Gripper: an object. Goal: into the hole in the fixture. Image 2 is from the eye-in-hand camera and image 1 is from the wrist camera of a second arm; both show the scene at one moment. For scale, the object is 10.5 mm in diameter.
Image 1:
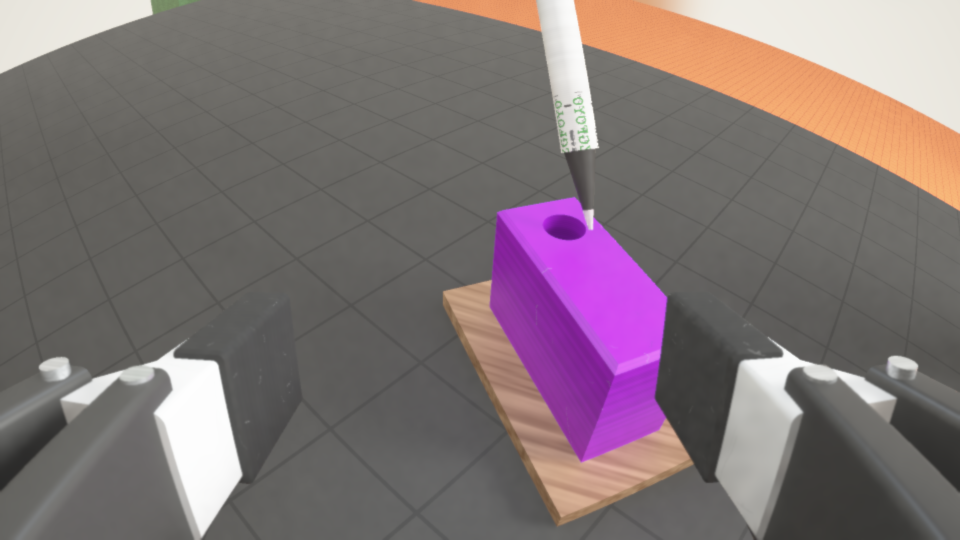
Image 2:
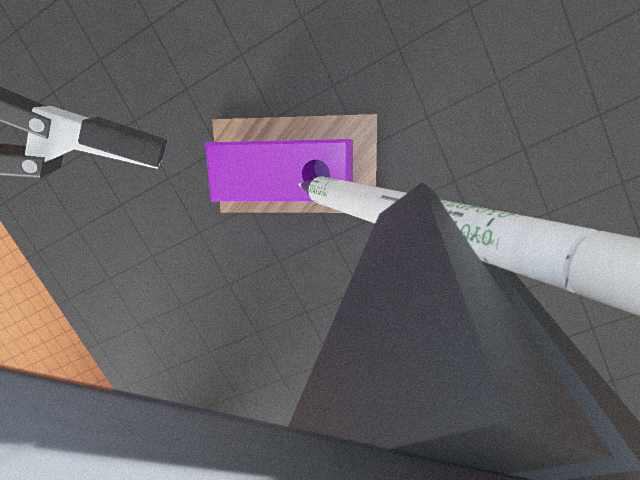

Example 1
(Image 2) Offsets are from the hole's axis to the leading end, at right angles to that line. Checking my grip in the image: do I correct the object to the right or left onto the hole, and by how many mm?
Right, 7 mm
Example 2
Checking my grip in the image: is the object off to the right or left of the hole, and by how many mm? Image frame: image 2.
Left, 7 mm
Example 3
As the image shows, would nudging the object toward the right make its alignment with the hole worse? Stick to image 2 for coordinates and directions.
No
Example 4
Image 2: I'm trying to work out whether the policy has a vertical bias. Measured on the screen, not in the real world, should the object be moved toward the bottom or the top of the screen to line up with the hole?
Top
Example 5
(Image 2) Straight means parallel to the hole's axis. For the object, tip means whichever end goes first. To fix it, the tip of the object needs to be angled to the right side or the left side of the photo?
It needs to be angled to the right side.
